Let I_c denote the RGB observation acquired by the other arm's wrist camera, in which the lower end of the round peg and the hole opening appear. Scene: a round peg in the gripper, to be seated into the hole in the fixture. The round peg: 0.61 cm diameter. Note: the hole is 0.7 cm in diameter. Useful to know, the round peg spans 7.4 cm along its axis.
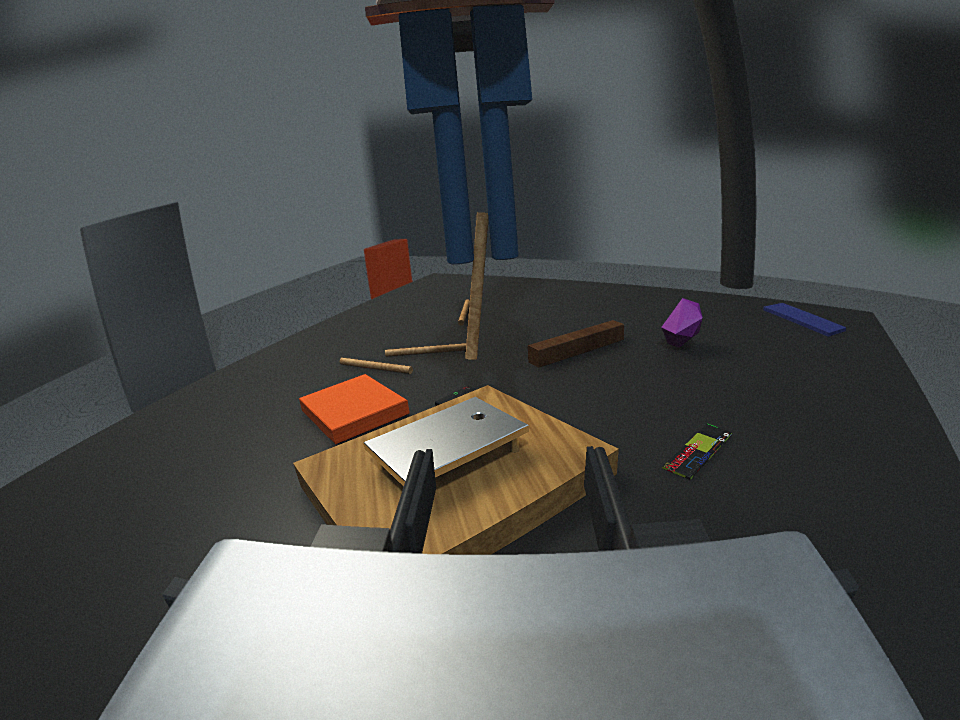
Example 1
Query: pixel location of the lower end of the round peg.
(471,358)
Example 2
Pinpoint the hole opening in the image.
(478,416)
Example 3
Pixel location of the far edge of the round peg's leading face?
(470,356)
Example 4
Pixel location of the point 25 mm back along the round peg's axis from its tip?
(475,310)
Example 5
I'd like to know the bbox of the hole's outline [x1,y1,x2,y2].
[472, 412, 485, 419]
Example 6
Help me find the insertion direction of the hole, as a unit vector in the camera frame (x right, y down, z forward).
[0.09, 0.92, 0.39]
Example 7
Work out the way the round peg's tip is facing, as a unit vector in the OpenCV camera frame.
[-0.08, 0.96, 0.27]
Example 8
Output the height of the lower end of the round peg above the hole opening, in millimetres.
29
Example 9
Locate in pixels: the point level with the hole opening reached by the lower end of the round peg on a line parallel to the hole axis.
(476,407)
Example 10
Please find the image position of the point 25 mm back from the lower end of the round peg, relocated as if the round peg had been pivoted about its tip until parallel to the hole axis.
(466,312)
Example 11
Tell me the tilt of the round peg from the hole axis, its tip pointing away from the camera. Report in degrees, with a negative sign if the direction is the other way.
-7.1
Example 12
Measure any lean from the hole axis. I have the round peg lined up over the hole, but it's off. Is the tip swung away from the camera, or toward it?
Toward the camera.
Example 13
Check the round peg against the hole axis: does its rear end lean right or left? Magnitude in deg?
9.9° right
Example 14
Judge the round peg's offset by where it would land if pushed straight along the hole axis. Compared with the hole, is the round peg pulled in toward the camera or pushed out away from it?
Pushed out
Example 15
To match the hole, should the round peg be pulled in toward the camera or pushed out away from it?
Pulled in
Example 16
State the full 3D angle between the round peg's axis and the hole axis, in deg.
12.2
